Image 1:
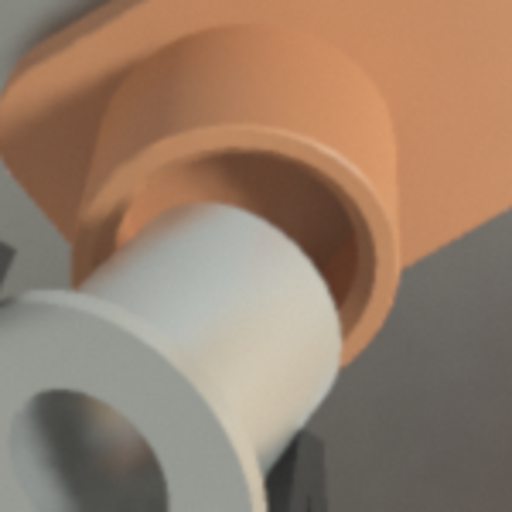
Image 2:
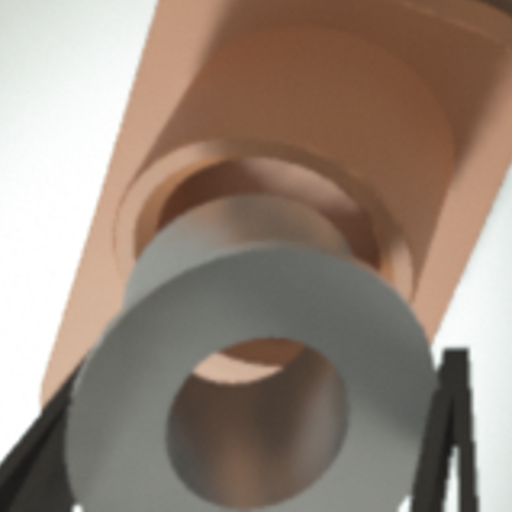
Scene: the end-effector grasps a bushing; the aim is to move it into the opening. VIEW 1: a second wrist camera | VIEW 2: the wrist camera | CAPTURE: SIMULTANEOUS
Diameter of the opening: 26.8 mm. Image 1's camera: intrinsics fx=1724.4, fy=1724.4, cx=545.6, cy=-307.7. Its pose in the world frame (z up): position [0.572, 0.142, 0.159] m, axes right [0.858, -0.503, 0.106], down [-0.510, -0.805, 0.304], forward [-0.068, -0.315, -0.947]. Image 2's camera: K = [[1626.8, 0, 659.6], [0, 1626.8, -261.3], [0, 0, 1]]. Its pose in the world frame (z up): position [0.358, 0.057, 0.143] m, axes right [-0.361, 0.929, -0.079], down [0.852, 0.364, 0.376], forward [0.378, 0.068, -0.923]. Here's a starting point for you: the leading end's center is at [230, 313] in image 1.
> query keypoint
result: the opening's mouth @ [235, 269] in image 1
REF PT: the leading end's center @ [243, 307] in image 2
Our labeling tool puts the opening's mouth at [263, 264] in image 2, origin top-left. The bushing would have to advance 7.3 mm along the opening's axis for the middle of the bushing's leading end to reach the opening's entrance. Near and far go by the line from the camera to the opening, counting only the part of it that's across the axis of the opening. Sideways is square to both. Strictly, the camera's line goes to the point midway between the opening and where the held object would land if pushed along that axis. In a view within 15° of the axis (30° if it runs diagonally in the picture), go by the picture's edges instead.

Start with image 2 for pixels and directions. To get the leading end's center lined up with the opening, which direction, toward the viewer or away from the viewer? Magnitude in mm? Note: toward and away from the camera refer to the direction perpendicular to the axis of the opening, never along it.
Away, 0.1 mm

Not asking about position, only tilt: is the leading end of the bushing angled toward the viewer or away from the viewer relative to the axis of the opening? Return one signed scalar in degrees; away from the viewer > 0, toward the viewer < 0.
23.4

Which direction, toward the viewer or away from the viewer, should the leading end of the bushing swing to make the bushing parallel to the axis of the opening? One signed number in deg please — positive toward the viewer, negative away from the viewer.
23.4

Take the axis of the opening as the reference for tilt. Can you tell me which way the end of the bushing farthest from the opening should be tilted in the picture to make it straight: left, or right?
Left

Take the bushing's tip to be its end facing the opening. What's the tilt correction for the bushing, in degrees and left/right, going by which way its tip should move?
13.7° right

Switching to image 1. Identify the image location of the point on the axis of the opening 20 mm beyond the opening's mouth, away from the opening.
[222, 395]

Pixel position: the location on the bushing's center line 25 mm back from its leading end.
[90, 469]

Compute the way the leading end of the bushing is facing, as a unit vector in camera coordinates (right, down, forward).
[0.35, -0.25, 0.90]

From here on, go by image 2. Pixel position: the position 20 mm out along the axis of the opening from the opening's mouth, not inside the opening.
[204, 393]

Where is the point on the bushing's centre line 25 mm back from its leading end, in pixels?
[258, 421]

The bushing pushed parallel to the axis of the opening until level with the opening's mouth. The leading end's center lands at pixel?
[263, 263]

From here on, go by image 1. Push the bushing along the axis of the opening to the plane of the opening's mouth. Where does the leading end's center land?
[235, 270]

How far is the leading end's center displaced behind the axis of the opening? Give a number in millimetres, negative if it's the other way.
0.1
